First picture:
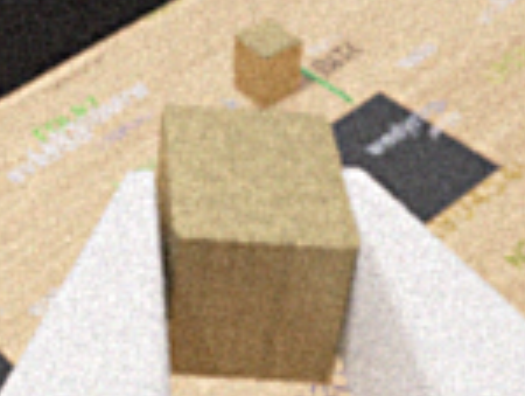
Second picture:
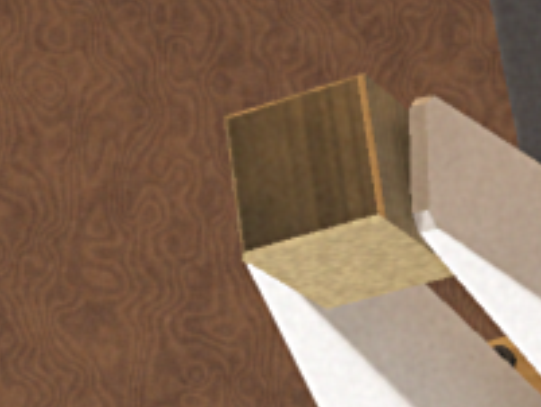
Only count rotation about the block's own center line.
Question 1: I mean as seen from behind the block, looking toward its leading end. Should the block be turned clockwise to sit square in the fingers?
No

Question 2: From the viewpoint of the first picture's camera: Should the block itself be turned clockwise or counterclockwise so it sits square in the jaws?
Counterclockwise

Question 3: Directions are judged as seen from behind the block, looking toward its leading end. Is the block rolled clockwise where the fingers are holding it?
Yes
